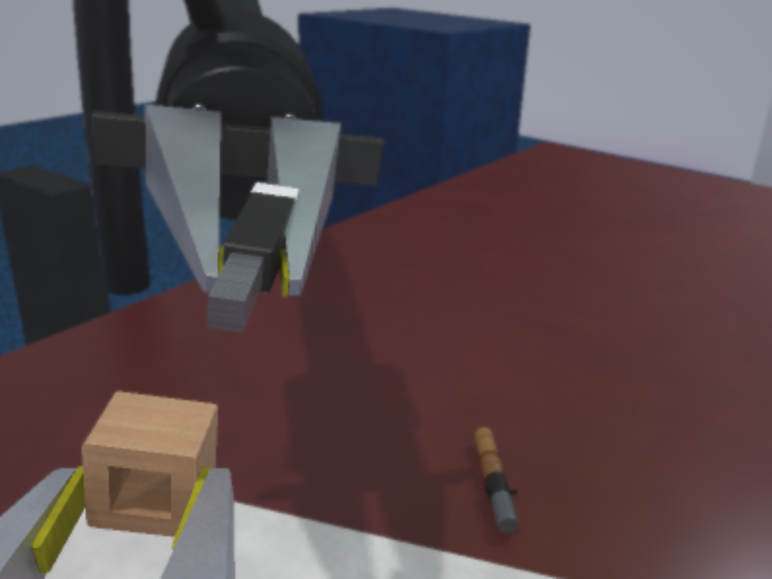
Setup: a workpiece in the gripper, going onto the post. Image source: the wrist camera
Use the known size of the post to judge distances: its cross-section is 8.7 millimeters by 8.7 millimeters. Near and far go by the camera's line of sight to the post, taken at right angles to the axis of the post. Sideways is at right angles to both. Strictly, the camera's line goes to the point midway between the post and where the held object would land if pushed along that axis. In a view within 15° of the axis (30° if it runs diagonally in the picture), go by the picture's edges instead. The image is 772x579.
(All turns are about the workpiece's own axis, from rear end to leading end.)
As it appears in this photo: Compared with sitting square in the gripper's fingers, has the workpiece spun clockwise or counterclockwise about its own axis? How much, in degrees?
9° clockwise
